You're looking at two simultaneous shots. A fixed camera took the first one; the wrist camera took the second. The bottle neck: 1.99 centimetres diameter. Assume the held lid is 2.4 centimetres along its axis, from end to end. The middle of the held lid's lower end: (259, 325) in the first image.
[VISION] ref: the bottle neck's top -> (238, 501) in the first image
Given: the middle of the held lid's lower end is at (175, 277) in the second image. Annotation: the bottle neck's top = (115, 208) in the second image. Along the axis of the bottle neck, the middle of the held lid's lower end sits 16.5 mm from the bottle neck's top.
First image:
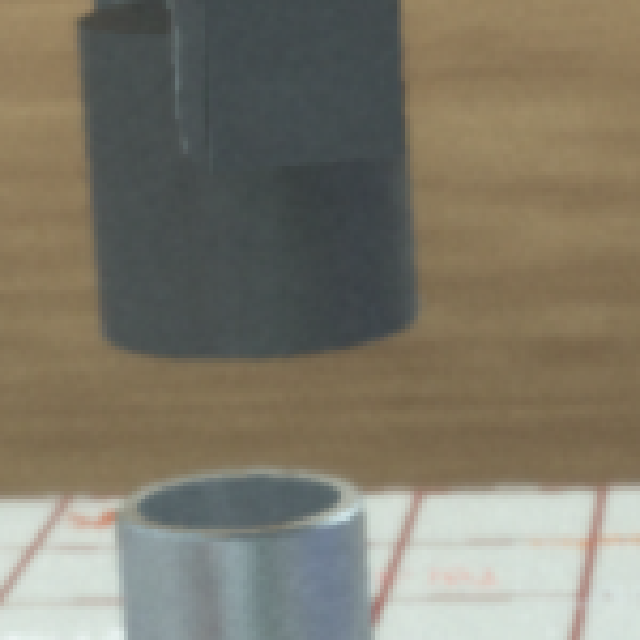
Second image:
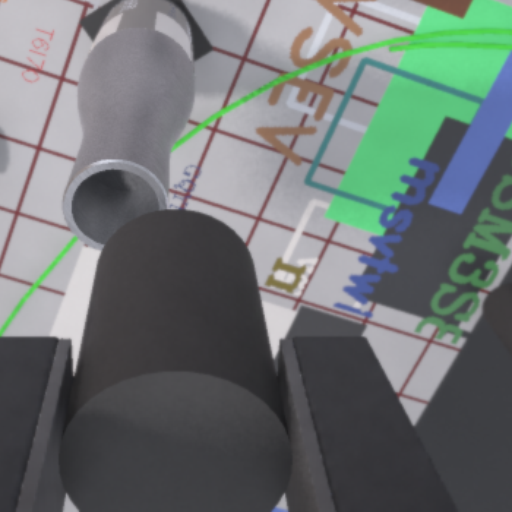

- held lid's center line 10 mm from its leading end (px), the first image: (250, 195)
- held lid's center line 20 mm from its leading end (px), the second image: (175, 420)
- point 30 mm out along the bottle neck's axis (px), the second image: (86, 367)
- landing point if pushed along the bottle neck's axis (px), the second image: (175, 205)
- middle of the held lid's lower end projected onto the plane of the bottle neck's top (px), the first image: (275, 536)
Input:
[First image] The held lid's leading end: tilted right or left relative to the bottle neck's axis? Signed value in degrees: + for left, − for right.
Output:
0.0
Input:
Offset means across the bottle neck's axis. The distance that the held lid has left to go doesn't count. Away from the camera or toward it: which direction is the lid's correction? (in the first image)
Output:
Away from the camera.
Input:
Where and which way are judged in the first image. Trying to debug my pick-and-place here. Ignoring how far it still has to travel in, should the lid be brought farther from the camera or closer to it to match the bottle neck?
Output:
Farther
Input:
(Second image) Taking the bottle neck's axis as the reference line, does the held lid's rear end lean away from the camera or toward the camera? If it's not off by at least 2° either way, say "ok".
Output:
ok
